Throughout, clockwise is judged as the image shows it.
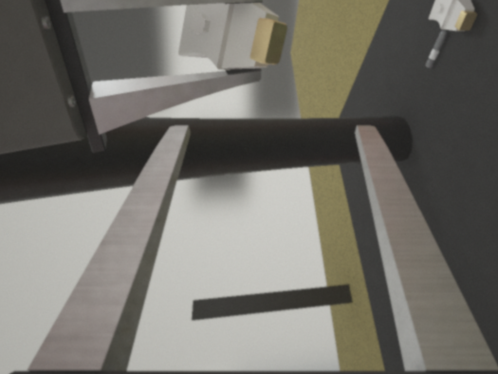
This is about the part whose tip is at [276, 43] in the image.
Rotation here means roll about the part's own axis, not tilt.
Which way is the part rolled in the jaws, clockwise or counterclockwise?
Clockwise

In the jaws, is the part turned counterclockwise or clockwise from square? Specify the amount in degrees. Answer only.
Clockwise, 20 deg
